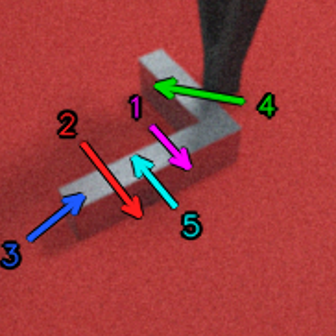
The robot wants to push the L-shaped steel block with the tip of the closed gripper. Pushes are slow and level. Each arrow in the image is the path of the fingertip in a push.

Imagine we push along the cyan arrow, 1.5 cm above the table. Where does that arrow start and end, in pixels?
From (174, 205) to (135, 158)

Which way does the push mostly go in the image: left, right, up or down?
up

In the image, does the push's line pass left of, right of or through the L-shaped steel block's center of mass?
Left of it

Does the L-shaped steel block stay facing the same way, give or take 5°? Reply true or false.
false
